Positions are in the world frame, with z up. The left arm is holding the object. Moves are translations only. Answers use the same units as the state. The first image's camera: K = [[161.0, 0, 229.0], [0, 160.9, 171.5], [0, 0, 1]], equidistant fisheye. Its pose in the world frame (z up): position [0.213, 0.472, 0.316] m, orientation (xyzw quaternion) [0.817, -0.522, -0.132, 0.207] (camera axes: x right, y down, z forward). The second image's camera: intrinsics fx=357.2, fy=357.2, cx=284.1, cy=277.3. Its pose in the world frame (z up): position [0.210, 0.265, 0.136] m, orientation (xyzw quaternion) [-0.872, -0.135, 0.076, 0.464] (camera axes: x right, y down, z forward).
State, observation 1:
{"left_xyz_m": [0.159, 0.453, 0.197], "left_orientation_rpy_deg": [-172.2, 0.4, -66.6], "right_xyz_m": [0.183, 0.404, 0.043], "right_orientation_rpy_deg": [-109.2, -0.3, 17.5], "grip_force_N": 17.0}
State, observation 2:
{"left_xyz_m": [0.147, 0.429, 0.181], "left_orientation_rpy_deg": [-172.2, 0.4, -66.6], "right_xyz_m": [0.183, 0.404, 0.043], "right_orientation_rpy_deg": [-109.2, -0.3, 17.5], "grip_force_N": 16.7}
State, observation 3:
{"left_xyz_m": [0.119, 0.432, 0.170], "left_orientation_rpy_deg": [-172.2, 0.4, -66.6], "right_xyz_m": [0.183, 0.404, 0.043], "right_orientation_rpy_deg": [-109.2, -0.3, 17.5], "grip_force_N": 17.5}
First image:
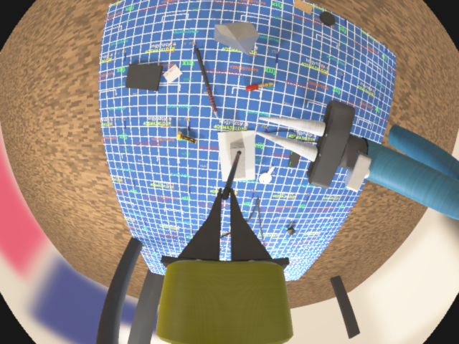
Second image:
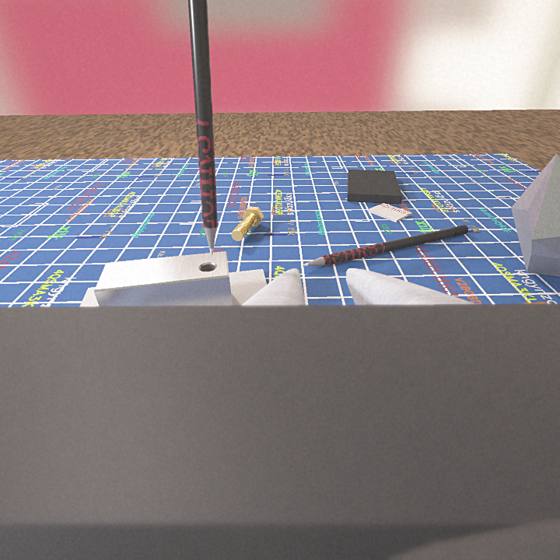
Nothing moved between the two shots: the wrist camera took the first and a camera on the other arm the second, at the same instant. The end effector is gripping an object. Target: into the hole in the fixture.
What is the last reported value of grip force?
17.5 N
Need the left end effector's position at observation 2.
[0.147, 0.429, 0.181]
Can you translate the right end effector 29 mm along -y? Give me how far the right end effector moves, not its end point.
[0.000, -0.029, 0.000]
